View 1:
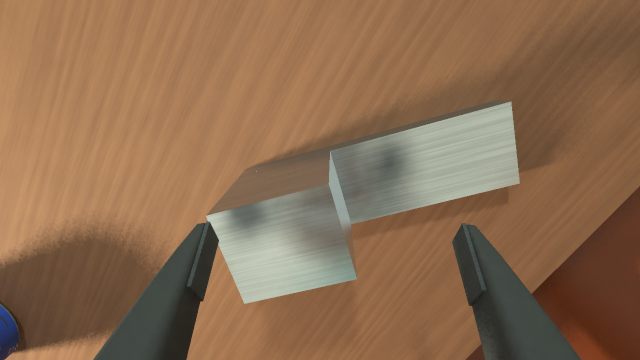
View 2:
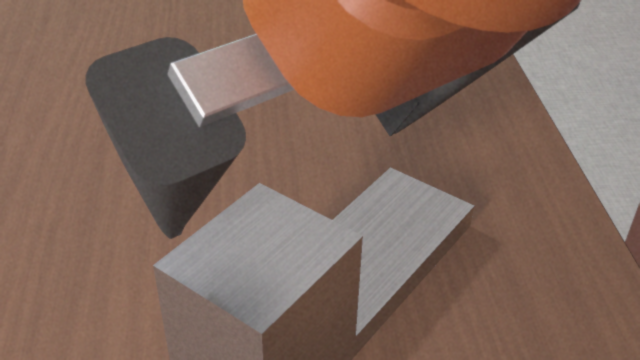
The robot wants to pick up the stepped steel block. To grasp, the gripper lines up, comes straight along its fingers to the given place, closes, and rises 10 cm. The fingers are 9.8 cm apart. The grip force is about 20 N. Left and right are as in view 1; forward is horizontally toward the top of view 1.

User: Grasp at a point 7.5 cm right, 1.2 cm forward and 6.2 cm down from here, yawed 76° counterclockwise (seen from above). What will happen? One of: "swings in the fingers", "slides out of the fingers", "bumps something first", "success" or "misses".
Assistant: misses
